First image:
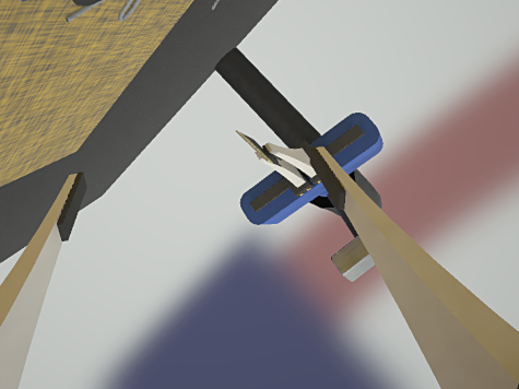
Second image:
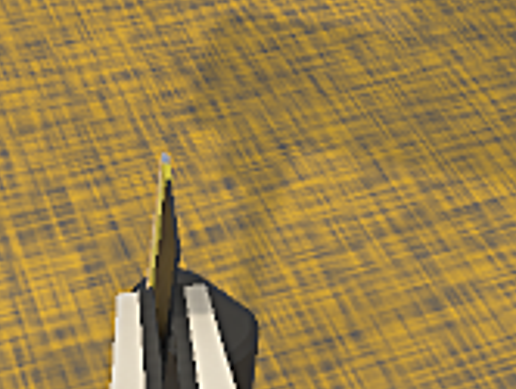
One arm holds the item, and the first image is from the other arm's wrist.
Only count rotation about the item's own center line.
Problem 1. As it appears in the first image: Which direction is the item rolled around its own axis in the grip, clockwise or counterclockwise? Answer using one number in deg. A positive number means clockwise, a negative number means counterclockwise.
-11
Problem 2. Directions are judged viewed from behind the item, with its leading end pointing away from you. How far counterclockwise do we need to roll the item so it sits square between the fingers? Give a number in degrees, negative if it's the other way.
+11
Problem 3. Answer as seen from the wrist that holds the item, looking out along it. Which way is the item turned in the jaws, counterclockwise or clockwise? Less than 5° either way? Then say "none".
clockwise
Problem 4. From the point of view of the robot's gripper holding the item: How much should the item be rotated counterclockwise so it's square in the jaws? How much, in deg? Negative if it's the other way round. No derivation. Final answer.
+11
